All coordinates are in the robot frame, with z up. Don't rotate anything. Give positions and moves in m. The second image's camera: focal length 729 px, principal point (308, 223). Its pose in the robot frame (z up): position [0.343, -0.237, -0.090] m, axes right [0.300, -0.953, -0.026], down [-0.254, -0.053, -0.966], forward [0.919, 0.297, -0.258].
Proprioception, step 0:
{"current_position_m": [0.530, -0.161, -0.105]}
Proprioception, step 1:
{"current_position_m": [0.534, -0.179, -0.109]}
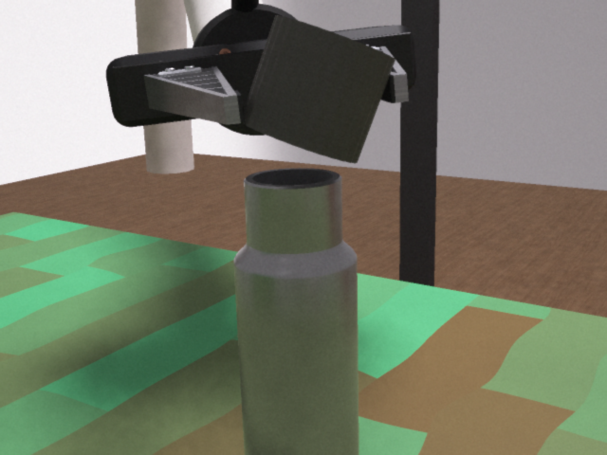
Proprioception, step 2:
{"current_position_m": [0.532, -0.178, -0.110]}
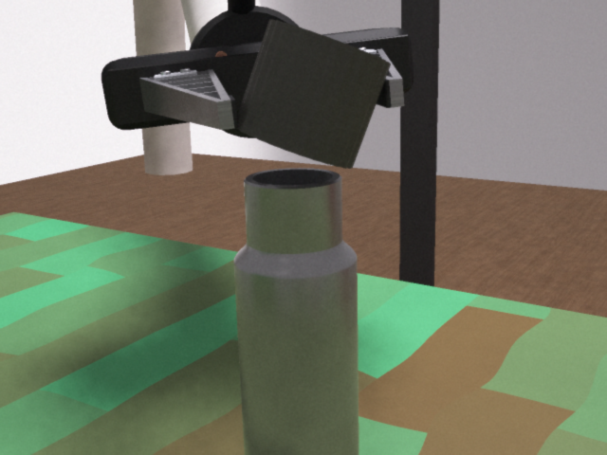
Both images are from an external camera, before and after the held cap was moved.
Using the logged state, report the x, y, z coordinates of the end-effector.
[0.532, -0.178, -0.110]
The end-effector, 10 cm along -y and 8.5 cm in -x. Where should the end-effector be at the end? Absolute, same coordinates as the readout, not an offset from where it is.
[0.447, -0.278, -0.110]
